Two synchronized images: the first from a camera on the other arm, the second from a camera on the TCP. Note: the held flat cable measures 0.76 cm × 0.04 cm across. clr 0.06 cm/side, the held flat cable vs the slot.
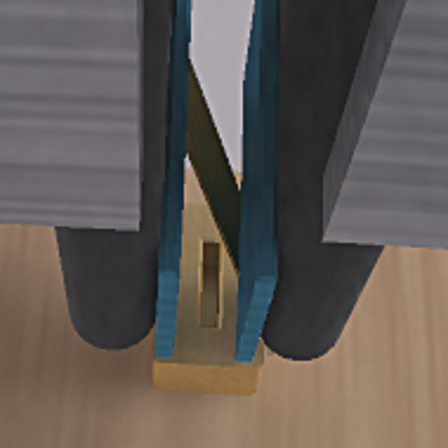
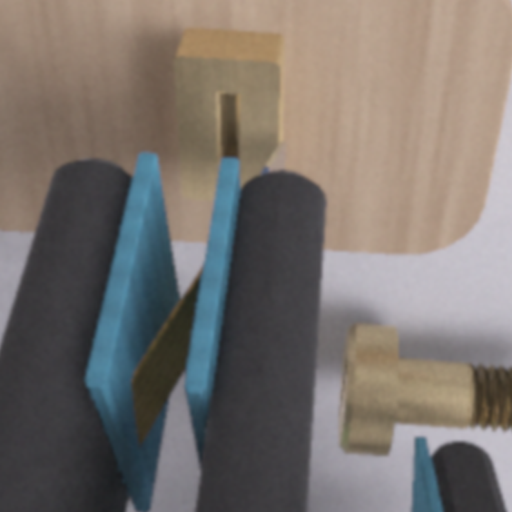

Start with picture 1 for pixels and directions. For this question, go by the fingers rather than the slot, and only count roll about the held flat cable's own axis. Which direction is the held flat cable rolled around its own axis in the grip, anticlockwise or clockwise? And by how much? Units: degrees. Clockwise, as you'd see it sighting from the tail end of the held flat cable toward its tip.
0°
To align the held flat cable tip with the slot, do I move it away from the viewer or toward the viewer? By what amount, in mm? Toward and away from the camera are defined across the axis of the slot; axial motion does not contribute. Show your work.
Picture 1: tip at (270, 317), slot at (210, 281)
Picture 2: tip at (283, 172), slot at (228, 134)
Let g be the gap along the axis, d the offset away from picture 1's camera, and s the offset to the right in picture 1
s ≈ 5.6 mm
In picture 1 it looks -2.4 mm out along the axis: 0.54 g + 0.84 d - 0.04 s = -2.4
In picture 2 it looks 2.5 mm out along the axis: 0.61 g - 0.79 d - 0.06 s = 2.5
Solving: g = 0.7 mm, d = -3.0 mm
=> 3.0 mm away
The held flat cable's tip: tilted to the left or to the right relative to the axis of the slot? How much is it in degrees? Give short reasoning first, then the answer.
Tip at (270, 317)
20 mm back along its center line: (217, 178)
If it were straight, that would be at (297, 173)
The difference has a component of 78.8 px to the left
At about 13.87 px/mm, that's 78.8 / 13.87 = 5.7 mm
Its tail end leans asin(5.7 / 20) = 17° that way, so its tip points to the right
=> 17° right
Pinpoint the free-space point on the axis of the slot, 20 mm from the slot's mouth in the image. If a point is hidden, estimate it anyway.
(225, 136)
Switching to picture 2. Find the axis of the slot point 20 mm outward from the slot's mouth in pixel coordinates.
(195, 291)
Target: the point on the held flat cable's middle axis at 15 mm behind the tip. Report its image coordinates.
(217, 280)
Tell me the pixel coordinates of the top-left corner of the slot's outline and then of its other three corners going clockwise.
(219, 95), (236, 96), (237, 171), (221, 170)
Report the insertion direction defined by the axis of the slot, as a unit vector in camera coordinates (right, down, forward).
[0.02, -0.60, 0.80]
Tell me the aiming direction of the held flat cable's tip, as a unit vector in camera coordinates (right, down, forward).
[0.31, -0.57, 0.76]
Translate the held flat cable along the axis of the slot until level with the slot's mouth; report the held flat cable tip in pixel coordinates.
(283, 168)
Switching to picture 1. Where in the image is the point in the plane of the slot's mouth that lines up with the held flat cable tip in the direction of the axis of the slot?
(269, 321)
